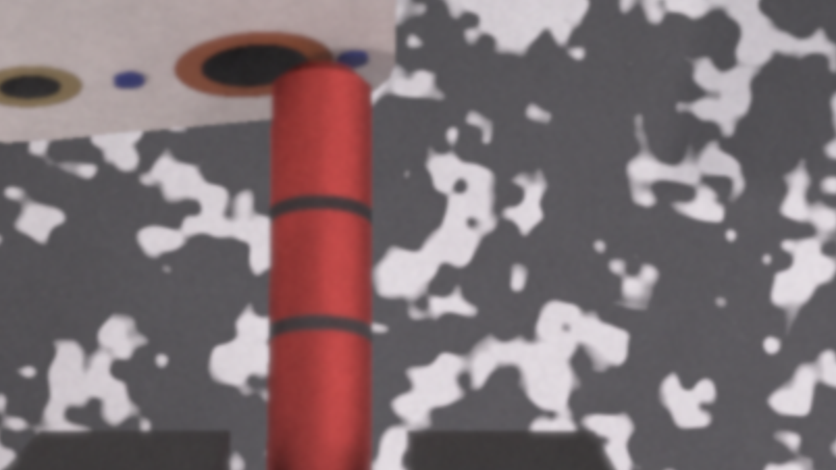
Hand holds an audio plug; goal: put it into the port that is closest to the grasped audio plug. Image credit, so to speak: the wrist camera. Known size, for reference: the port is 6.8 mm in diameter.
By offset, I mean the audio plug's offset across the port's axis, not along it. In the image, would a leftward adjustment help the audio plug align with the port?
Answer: Yes
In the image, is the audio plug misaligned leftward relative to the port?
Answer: No
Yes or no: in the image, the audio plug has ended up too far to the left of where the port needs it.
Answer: No
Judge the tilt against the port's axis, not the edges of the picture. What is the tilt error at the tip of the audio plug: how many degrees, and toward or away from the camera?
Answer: 2° away from the camera
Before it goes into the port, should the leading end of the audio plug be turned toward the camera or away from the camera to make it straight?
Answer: toward
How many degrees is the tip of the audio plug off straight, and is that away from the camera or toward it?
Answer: 2°, away from the camera
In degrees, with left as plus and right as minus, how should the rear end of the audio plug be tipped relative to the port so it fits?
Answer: -6°
